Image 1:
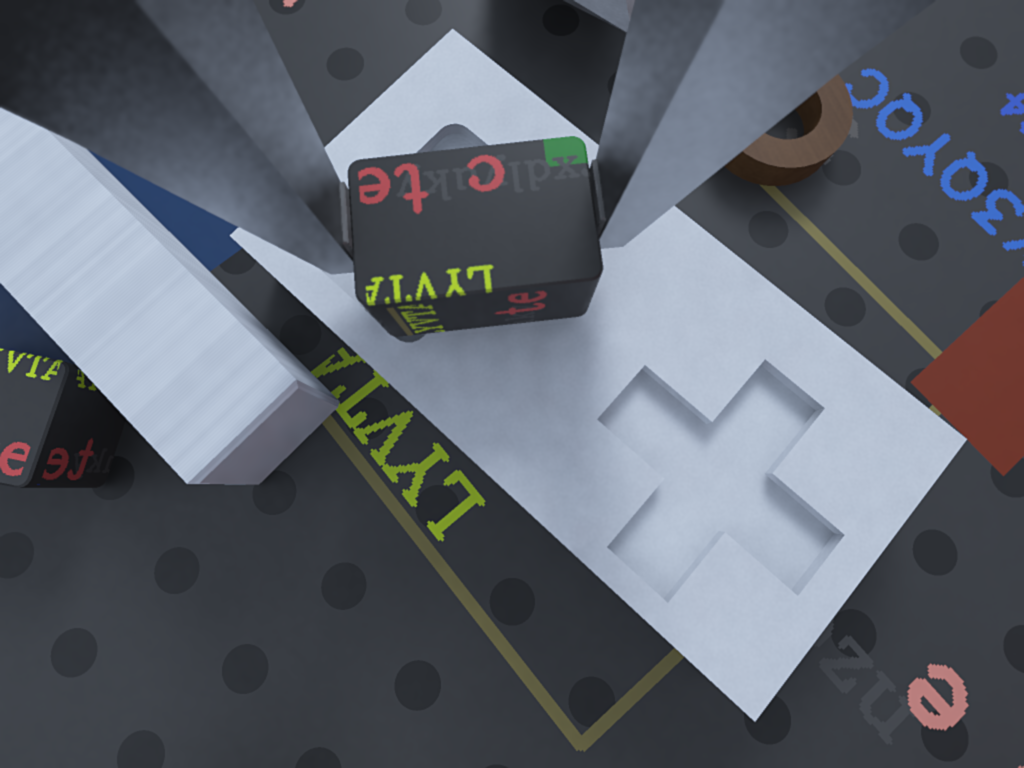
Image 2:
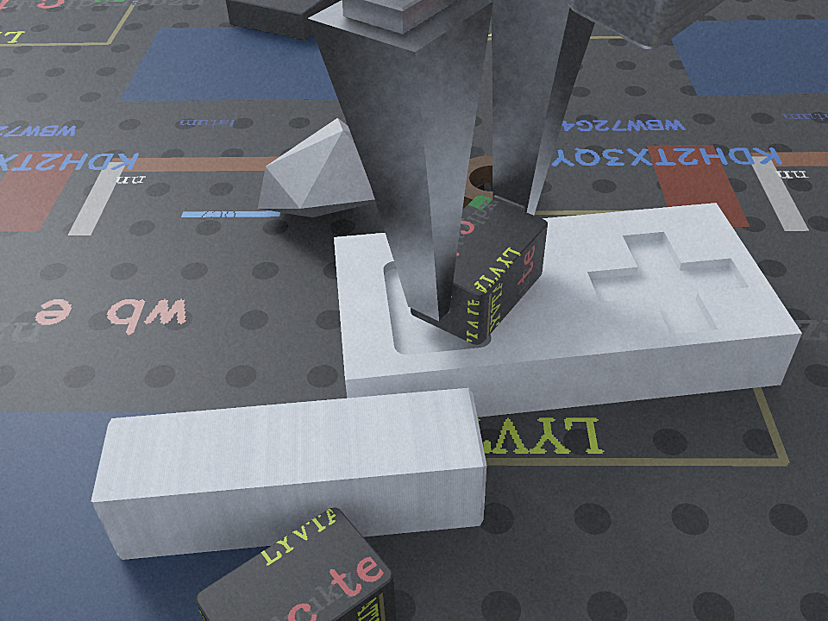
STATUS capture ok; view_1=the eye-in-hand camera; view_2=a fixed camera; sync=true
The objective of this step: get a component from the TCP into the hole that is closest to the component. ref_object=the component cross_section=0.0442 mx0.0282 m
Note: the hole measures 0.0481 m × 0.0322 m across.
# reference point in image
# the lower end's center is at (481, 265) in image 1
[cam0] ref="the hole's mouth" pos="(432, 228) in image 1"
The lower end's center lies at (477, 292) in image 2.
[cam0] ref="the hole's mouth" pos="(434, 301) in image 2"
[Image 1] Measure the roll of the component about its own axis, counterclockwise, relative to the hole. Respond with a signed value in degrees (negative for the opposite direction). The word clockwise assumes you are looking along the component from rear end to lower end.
-41.6
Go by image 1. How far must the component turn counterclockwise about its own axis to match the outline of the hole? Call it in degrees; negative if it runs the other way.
41.6
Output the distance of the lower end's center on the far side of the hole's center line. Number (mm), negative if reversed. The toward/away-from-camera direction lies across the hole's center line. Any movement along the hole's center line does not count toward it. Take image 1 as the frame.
-12
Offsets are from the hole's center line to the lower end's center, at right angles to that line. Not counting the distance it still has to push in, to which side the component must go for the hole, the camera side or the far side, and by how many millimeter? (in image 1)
To the far side, 12 mm.
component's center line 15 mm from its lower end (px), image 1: (476, 236)
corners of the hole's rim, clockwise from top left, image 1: (307, 257), (453, 116), (555, 200), (409, 350)
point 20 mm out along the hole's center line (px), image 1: (418, 180)
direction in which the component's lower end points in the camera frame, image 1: [0.02, 0.17, 0.99]
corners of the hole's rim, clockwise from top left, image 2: (382, 262), (469, 254), (493, 346), (395, 356)
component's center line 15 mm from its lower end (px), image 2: (479, 259)
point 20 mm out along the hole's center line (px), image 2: (434, 256)
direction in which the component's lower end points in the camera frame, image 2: [0.02, 0.71, 0.70]
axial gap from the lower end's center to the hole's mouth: 2 mm
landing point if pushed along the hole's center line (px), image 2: (477, 297)
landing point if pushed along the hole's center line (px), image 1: (482, 269)
